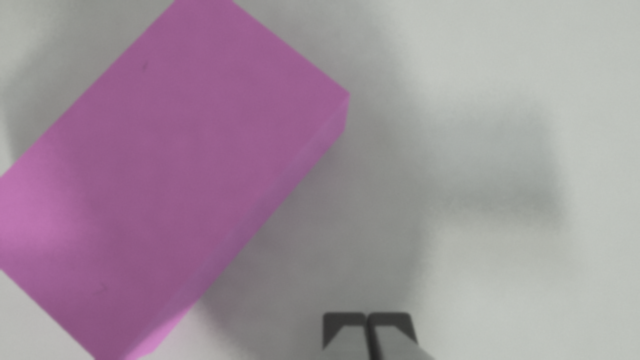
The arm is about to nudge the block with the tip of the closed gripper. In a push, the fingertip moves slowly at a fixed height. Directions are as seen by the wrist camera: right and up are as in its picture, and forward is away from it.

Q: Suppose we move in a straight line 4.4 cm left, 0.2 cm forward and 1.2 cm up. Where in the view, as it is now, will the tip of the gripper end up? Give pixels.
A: (167, 272)

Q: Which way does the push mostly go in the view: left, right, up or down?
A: left

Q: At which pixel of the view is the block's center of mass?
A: (175, 171)

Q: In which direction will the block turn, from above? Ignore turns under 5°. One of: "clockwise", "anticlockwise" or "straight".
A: clockwise
